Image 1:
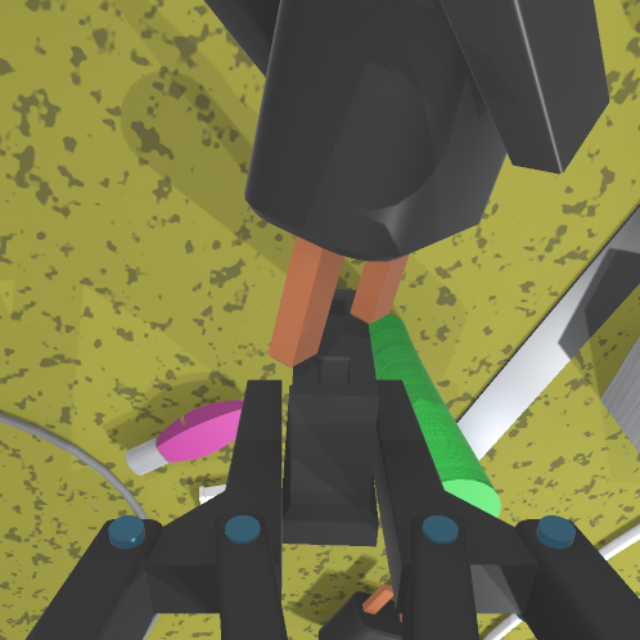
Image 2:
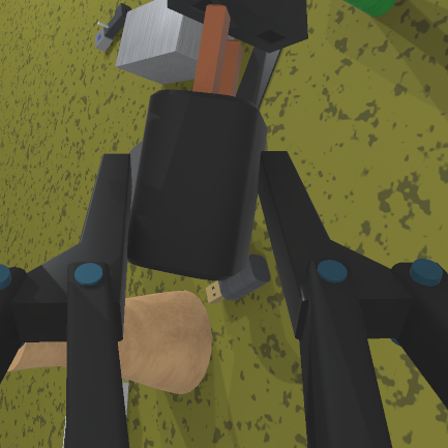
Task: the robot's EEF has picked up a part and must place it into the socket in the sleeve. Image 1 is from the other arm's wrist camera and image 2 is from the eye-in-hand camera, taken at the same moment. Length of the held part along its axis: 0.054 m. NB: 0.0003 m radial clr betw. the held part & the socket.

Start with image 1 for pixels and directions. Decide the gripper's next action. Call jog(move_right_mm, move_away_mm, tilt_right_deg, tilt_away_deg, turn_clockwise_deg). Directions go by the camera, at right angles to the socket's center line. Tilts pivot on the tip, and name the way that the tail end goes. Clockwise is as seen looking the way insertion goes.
jog(-0.2, 5.2, -12, 0, -34)
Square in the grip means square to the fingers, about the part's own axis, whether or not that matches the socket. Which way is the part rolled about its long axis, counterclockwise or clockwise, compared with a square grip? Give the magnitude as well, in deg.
counterclockwise, 15°
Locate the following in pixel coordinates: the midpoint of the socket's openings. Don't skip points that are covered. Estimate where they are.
(332, 334)
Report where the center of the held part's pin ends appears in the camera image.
(333, 334)
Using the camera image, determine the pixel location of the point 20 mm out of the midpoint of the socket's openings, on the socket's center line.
(338, 209)
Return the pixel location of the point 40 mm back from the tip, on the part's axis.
(419, 43)
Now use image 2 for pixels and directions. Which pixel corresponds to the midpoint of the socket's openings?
(241, 24)
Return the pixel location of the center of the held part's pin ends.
(227, 27)
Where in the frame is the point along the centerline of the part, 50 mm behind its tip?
(191, 248)
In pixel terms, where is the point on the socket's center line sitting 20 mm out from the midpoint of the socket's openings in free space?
(243, 106)
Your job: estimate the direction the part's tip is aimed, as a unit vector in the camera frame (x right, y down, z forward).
[0.16, -0.98, 0.06]
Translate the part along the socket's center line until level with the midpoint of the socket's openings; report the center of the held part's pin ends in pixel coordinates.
(226, 17)
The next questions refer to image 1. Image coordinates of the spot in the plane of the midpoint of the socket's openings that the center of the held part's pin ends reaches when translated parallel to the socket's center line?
(333, 350)
